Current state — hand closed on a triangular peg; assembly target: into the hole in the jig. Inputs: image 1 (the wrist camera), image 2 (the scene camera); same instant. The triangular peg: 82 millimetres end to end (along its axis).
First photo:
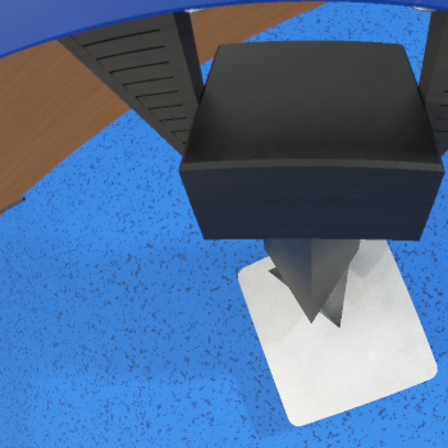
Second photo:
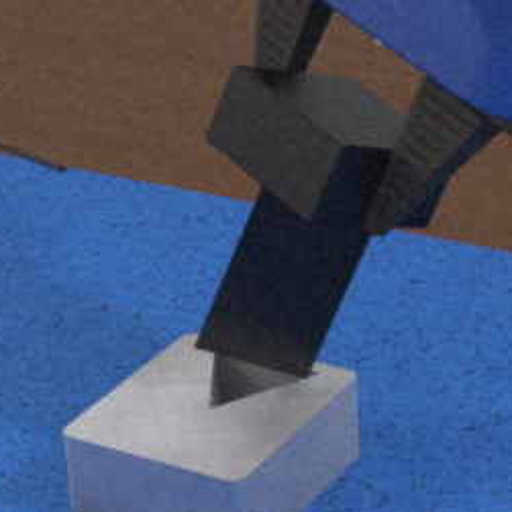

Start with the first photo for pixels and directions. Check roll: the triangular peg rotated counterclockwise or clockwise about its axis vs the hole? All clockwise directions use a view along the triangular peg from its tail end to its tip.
Clockwise

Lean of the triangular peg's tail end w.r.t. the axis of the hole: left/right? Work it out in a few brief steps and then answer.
Tip at (311, 272)
50 mm back along its center line: (311, 181)
If it were straight, that would be at (269, 244)
The difference has a component of 37.9 px right
At about 3.57 px/mm, that's 37.9 / 3.57 = 10.6 mm
Its tail end leans asin(10.6 / 50) = 12° that way, so its tip points left
=> Right

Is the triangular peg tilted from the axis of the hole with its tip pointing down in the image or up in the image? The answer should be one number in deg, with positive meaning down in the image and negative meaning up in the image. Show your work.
Tip at (311, 272)
50 mm back along its center line: (311, 181)
If it were straight, that would be at (269, 244)
The difference has a component of 64.8 px up in the image
At about 3.5 px/mm, that's 64.8 / 3.5 = 18.5 mm
Its tail end leans asin(18.5 / 50) = 22° that way, so its tip points down in the image
=> 22
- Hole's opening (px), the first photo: (319, 276)
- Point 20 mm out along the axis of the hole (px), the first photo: (308, 269)
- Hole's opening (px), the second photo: (248, 376)
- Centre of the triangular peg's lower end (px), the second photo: (245, 346)
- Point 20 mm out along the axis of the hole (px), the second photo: (244, 318)
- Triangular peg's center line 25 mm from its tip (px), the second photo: (275, 276)
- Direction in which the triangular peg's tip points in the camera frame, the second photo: [-0.37, 0.85, 0.38]
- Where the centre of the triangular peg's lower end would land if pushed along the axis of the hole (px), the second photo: (247, 374)
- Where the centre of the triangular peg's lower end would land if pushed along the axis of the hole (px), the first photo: (316, 275)
